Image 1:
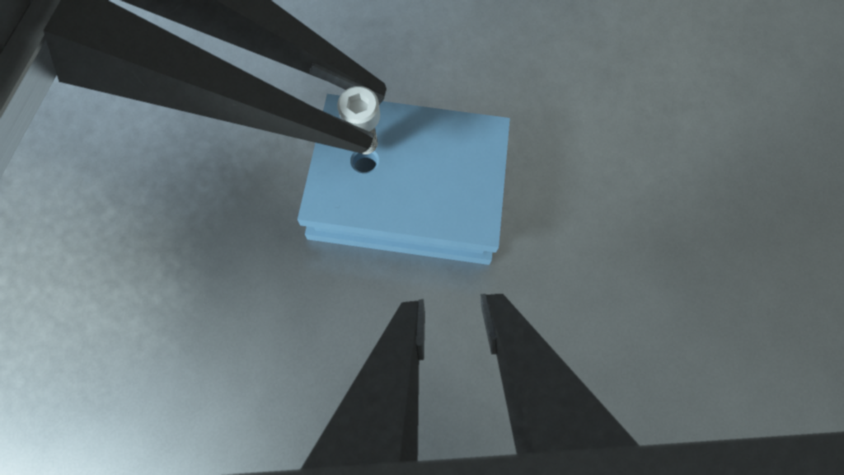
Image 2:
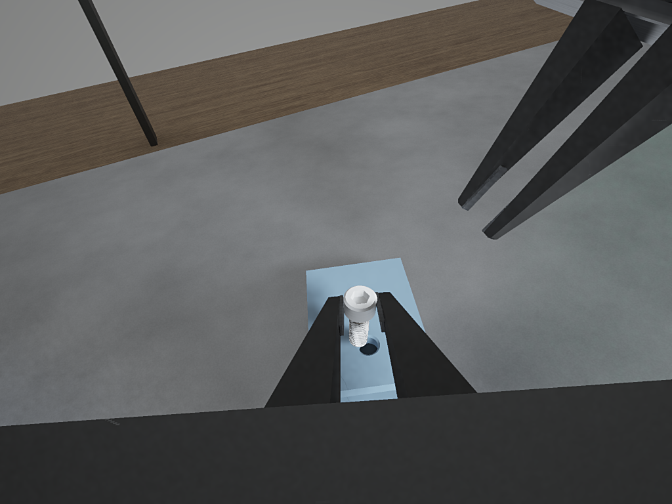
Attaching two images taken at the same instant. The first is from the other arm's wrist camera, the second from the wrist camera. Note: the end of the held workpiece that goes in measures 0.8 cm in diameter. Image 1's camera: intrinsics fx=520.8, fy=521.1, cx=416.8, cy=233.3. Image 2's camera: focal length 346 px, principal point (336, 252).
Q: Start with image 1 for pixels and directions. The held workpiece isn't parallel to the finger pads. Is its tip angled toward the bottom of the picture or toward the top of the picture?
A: Up
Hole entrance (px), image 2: (368, 344)
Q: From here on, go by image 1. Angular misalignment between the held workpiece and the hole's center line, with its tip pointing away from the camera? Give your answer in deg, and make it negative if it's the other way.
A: 4.5
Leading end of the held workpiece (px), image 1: (366, 144)
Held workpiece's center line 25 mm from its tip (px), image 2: (360, 302)
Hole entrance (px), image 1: (364, 160)
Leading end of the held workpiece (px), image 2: (358, 339)
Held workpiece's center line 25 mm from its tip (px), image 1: (358, 108)
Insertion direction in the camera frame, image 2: [0.11, 0.73, 0.67]
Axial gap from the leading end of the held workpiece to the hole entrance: 5 mm
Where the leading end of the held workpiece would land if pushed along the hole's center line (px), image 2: (358, 345)
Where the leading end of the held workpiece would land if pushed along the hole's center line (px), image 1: (367, 151)
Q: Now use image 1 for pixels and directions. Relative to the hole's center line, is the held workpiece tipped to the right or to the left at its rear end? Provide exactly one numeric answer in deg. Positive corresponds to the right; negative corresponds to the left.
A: -2.5
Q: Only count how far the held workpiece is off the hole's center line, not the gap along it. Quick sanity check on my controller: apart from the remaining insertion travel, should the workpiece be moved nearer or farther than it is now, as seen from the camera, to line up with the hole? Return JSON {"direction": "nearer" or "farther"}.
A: {"direction": "nearer"}
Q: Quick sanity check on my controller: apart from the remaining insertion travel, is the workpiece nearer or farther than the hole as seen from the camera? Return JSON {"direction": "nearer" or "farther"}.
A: {"direction": "farther"}
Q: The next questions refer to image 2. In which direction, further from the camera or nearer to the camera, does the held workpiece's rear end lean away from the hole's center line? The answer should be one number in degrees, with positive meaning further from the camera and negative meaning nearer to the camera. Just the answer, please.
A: -0.8
